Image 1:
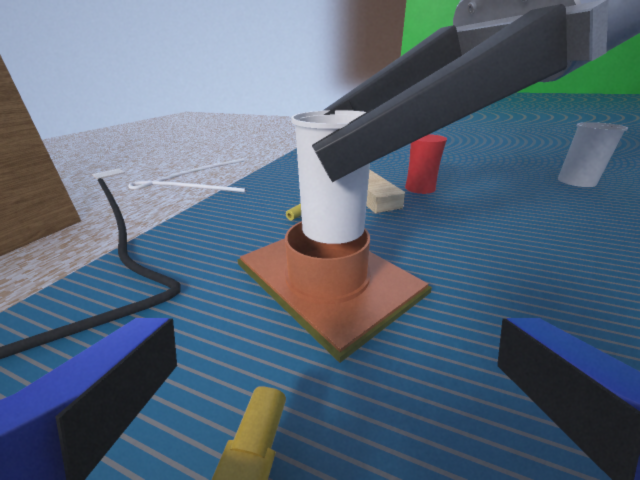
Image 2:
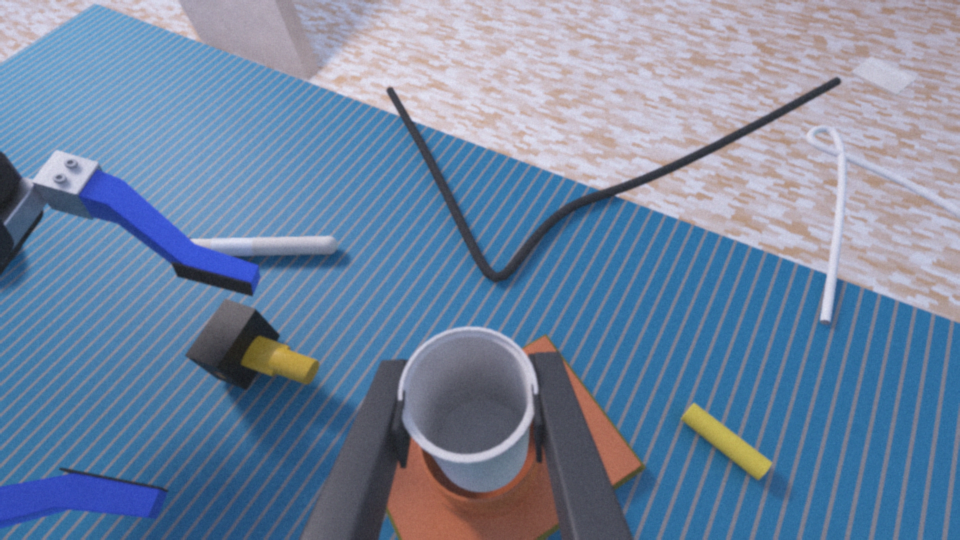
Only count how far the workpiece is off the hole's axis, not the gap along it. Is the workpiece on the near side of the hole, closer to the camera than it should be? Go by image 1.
No

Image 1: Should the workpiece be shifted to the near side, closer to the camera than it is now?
Yes

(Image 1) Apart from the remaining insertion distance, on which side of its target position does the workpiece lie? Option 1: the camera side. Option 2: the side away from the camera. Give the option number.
2

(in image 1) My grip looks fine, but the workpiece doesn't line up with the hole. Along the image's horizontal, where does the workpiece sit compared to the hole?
To the right of it.
